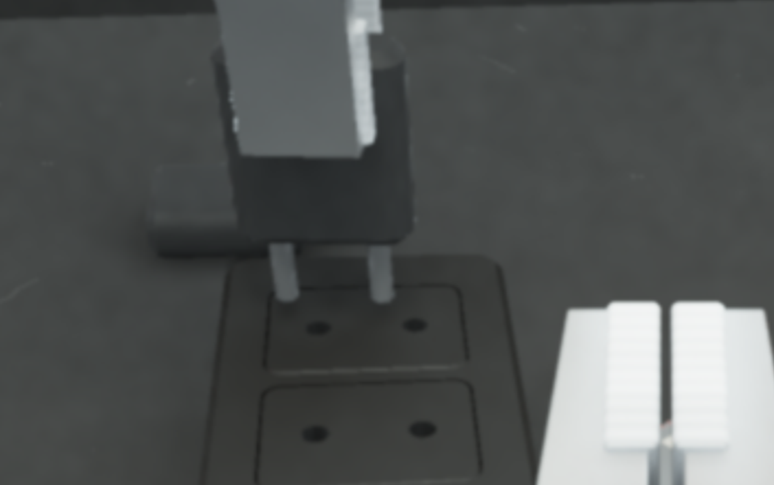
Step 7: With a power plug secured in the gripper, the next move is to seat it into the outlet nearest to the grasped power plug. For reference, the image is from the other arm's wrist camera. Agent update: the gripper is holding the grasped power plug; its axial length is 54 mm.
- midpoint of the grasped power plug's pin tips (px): [335, 297]
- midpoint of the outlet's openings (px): [366, 326]
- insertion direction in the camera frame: [-0.08, 0.80, 0.59]
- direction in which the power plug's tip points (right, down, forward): [-0.05, 0.79, 0.60]
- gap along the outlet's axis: 2.4 mm
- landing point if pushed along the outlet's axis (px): [336, 307]
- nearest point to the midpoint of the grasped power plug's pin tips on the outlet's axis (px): [366, 316]

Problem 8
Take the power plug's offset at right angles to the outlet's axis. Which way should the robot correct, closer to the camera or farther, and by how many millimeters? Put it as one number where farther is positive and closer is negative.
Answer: -7.6 mm

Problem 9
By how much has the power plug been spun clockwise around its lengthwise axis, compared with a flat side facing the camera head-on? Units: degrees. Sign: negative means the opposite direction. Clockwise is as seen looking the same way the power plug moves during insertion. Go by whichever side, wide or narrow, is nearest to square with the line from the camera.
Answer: 10.4

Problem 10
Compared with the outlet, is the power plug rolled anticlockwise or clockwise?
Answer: clockwise

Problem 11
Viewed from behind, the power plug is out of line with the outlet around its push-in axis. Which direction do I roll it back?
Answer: Counterclockwise

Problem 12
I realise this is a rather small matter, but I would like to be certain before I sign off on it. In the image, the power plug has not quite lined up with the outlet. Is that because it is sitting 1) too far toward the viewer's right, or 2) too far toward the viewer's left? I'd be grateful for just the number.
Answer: 2

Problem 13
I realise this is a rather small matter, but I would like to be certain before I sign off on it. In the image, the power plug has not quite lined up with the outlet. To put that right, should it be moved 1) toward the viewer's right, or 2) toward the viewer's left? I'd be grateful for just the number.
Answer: 1
